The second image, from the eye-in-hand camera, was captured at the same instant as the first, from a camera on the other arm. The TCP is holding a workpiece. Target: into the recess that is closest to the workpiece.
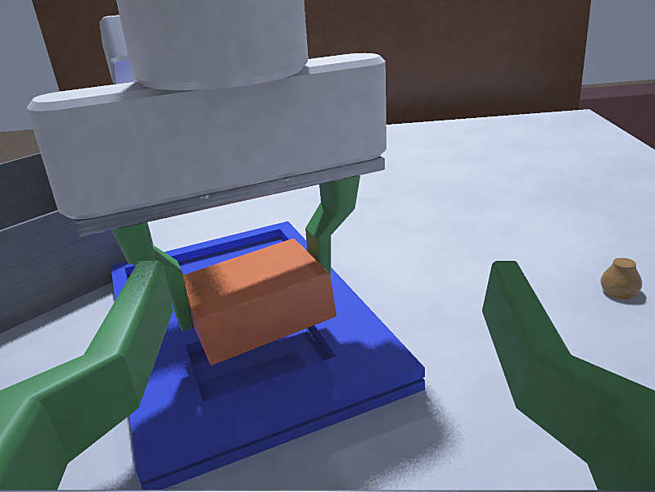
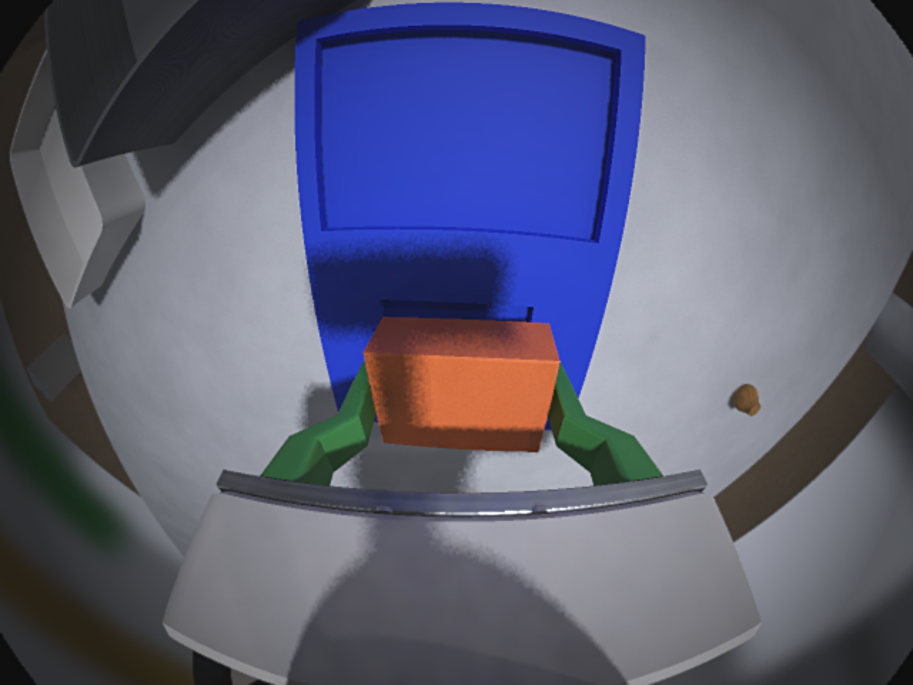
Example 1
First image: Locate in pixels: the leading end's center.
(261, 318)

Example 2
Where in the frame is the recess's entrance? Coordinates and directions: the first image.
(258, 350)

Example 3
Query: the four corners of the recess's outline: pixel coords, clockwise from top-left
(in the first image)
(185, 345), (302, 309), (336, 356), (203, 401)

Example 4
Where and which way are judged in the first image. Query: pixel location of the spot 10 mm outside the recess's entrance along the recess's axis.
(255, 333)

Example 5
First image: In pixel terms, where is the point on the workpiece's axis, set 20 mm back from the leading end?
(252, 282)

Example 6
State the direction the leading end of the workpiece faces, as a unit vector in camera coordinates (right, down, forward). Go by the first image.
[0.14, 0.88, 0.46]

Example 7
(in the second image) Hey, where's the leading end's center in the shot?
(464, 366)

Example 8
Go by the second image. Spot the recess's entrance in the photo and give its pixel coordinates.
(454, 349)

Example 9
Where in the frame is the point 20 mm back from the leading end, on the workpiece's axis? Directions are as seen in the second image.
(460, 401)

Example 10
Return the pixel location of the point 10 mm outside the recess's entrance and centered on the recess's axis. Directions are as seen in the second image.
(453, 363)

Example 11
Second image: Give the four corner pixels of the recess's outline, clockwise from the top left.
(379, 299), (533, 307), (518, 392), (388, 385)

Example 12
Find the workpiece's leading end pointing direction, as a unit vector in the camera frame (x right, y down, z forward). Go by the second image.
[0.08, -0.56, 0.82]

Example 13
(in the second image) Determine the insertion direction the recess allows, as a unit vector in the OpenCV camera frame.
[0.03, -0.56, 0.83]

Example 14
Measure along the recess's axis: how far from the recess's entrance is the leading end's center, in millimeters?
16 mm

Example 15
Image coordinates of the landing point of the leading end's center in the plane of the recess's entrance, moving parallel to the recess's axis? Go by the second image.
(465, 344)

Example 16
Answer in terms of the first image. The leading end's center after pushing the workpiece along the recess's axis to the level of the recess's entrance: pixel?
(265, 344)

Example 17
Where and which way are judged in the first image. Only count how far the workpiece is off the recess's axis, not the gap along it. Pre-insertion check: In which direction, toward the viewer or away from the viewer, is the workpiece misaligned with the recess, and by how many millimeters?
Away from the viewer, 3 mm

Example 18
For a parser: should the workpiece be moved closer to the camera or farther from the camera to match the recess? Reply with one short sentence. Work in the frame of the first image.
It should be moved closer to the camera.

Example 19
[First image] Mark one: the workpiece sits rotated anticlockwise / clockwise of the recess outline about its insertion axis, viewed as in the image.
anticlockwise

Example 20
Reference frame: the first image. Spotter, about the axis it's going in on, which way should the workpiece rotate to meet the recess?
Clockwise

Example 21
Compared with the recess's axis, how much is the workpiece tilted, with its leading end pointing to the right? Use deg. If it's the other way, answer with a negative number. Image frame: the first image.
+2.8

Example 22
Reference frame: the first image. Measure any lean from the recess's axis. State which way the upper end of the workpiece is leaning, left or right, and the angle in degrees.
Left, 2.8 degrees

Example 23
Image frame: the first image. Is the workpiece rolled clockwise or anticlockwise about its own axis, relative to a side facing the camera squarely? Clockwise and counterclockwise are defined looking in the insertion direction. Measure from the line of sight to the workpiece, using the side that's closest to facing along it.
Anticlockwise

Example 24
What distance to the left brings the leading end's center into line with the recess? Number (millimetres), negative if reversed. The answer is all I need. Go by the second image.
+5

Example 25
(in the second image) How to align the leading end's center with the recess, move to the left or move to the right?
Left

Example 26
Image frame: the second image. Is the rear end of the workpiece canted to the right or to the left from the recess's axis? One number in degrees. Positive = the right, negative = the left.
-2.9

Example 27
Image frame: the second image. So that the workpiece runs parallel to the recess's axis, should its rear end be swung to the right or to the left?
Right

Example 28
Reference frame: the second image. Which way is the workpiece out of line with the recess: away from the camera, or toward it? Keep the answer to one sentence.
It is out of line toward the camera.
